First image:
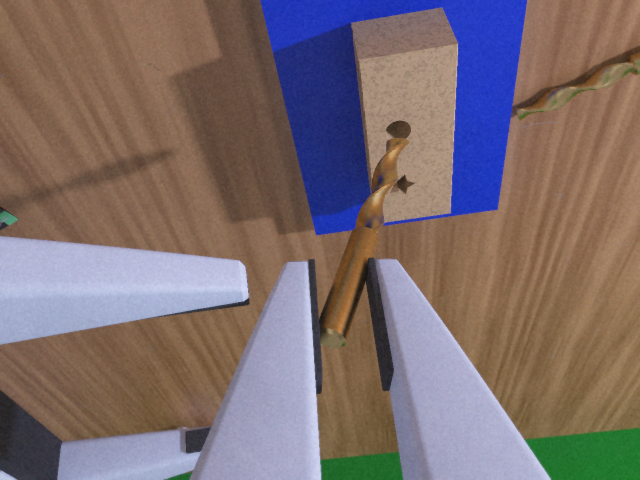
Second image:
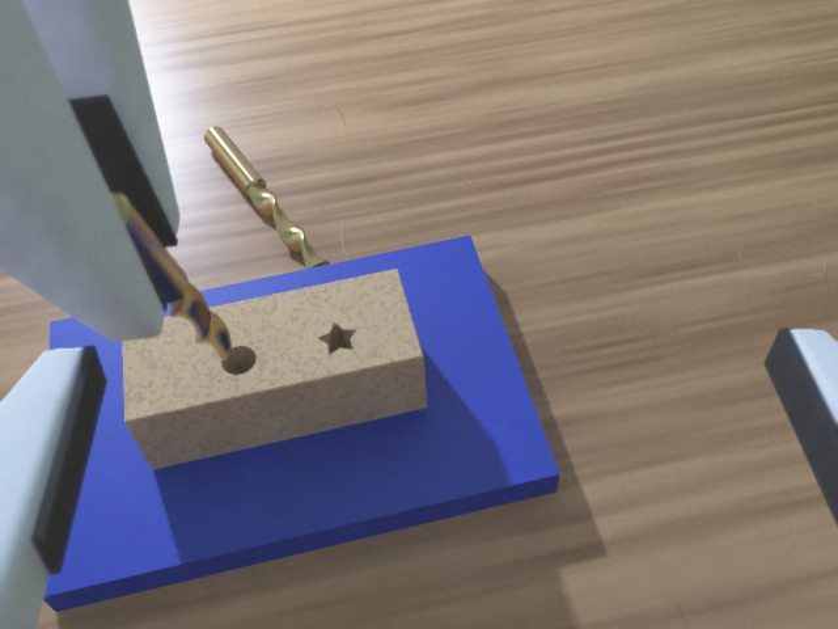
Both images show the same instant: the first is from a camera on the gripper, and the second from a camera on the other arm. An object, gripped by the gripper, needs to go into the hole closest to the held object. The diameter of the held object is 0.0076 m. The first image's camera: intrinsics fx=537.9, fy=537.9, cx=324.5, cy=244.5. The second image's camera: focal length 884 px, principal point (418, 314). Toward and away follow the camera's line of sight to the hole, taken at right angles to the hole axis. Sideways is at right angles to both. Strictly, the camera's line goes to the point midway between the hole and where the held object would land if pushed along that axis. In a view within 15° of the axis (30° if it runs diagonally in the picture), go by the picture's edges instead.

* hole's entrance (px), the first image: (398, 131)
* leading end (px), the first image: (397, 142)
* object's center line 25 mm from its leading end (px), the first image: (379, 194)
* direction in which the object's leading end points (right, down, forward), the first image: [0.29, -0.72, 0.63]
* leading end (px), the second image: (221, 345)
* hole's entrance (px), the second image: (238, 360)
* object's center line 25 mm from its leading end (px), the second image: (192, 312)
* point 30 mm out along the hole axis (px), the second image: (209, 279)
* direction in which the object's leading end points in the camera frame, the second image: [0.02, 0.30, 0.95]
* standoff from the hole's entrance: 8.5 mm
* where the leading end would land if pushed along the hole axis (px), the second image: (229, 366)
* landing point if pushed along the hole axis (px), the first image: (393, 125)

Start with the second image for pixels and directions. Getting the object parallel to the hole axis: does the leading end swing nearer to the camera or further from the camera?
nearer

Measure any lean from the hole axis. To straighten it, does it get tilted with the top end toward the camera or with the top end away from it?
Top away

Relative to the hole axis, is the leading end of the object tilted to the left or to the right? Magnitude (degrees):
7° right

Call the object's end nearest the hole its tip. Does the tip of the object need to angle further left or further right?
Further left

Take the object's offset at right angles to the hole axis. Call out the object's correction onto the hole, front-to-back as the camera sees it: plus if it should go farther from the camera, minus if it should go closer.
+0.9 mm

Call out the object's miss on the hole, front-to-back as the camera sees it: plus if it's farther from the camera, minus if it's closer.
-0.9 mm

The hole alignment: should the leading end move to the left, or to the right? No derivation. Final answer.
right

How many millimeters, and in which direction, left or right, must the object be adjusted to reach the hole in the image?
2.6 mm, right
